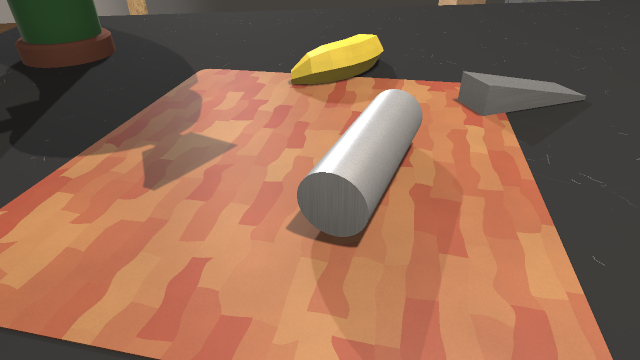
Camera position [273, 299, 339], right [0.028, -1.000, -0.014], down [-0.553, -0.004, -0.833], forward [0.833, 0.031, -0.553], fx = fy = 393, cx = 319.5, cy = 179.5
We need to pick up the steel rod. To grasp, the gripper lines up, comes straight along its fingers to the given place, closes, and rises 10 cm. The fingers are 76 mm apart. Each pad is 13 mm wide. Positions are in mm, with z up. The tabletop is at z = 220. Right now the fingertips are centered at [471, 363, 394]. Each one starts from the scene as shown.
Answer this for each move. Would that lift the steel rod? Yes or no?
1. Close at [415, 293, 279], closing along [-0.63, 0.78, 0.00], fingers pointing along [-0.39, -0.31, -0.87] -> No
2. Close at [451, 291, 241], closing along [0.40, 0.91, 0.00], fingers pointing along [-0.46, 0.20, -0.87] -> Yes
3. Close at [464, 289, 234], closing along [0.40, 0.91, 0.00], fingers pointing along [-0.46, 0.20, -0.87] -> Yes
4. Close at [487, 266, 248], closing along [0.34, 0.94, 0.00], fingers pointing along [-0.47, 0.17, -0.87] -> No
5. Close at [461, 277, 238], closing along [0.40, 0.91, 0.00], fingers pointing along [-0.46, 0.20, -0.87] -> Yes
